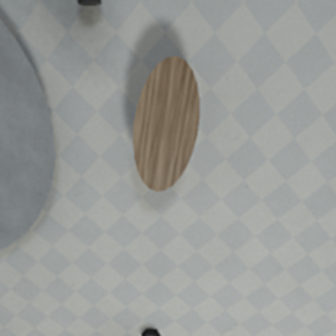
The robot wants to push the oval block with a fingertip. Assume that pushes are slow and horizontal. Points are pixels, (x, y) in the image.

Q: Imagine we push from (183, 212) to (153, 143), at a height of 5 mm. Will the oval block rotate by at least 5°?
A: Yes.
